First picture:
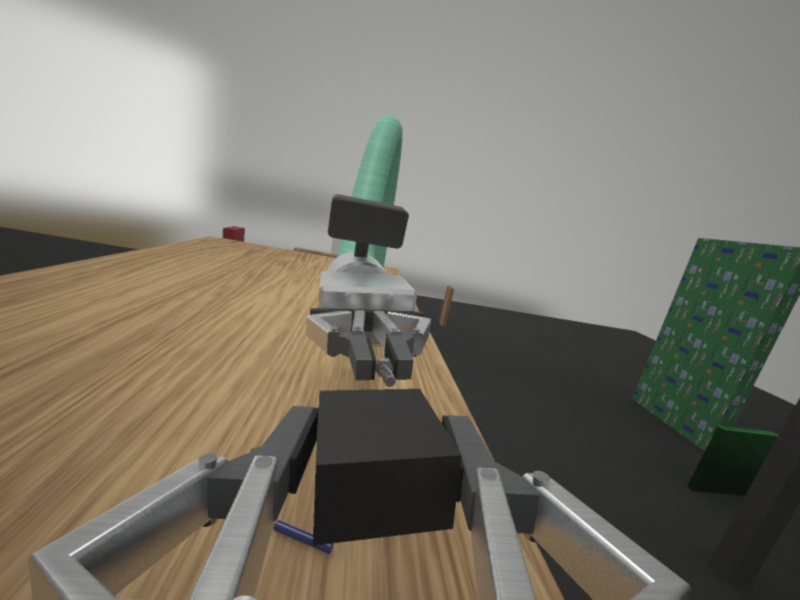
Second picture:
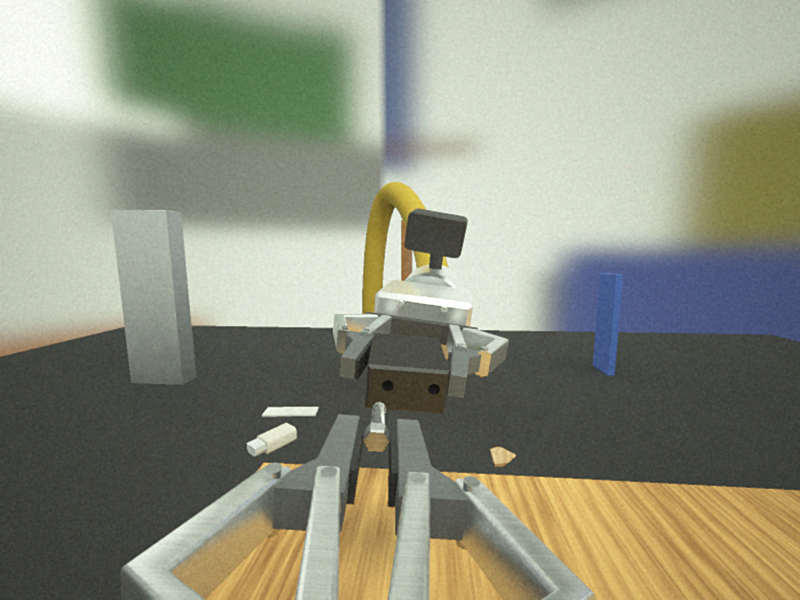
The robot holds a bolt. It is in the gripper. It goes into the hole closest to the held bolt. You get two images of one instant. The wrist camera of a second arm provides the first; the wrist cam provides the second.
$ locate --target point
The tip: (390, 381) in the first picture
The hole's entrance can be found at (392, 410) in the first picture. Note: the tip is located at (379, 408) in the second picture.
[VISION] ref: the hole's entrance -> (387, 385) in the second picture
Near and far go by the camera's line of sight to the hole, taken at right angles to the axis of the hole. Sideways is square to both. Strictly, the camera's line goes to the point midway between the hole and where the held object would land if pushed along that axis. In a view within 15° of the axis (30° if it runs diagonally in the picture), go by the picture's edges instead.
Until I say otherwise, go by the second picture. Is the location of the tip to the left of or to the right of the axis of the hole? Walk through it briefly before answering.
Tip at (379, 408), hole at (387, 385)
Gap along the axis ≈ 24.5 mm
Pushed straight in, it lands at (381, 381)
Its miss has a component of 6.3 px left
Scale that way ≈ 1.95 px/mm
Offset = 6.3 / 1.95 = 3.2 mm
Final answer: Left
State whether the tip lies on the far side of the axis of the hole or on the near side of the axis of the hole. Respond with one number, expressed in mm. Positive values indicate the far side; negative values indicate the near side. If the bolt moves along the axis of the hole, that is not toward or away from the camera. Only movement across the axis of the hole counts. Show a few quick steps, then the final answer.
The second picture: tip at (379, 408), hole at (387, 385)
The first picture: tip at (390, 381), hole at (392, 410)
Let g be the gap along the axis, d the offset away from the second picture's camera, and s the offset to the right in the second picture
s ≈ -3.2 mm
In the second picture it looks 9.7 mm out along the axis: 0.48 g + 0.87 d + 0.02 s = 9.7
In the first picture it looks 13.1 mm out along the axis: 0.5 g - 0.79 d + 0.36 s = 13.1
Solving: g = 24.7 mm, d = -2.4 mm
Final answer: -2.4
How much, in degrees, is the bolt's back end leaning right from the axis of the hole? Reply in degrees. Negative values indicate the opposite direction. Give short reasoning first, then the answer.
Tip at (379, 408)
20 mm back along its center line: (376, 437)
If it were straight, that would be at (376, 437)
The difference has a component of 0.0 px left
At about 2.62 px/mm, that's 0.0 / 2.62 = 0.0 mm
Its back end leans asin(0.0 / 20) = 0° that way
Final answer: 0
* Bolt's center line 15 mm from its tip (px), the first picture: (385, 370)
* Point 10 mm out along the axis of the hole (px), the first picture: (388, 399)
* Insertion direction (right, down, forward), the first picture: [0.21, 0.17, -0.96]
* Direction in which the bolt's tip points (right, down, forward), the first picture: [0.21, 0.17, -0.96]
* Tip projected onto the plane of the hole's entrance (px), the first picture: (400, 404)
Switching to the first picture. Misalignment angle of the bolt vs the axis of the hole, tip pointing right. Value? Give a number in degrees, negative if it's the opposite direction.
0
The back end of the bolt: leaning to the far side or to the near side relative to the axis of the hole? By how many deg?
0°
